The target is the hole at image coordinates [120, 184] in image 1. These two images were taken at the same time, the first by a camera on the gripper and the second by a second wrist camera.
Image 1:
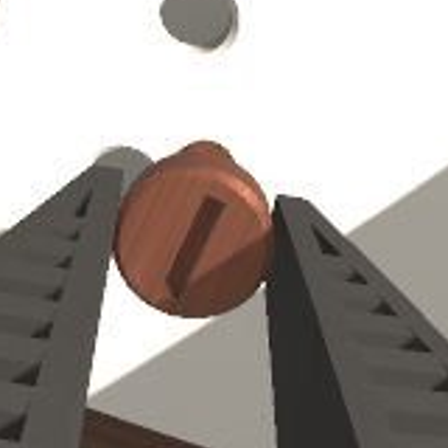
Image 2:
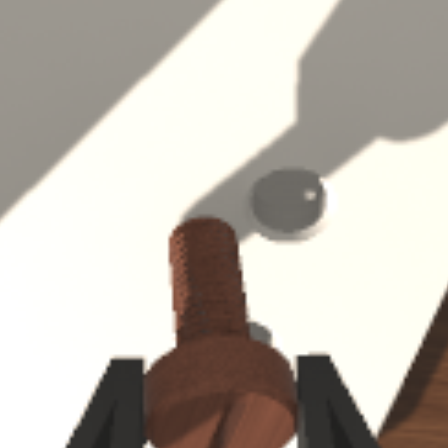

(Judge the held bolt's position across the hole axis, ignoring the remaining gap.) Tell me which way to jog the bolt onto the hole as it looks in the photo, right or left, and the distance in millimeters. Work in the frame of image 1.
Left, 12.7 millimeters
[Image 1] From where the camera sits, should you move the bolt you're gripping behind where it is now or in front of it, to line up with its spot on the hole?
Behind
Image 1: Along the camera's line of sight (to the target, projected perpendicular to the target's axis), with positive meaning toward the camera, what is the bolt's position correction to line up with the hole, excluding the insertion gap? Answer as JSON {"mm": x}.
{"mm": -4.0}
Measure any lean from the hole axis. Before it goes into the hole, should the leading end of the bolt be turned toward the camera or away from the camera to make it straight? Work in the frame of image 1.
toward
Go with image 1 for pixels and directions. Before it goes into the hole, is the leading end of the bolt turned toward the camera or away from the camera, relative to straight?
away
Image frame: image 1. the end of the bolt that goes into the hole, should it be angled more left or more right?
left
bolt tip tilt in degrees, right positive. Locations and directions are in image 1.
4
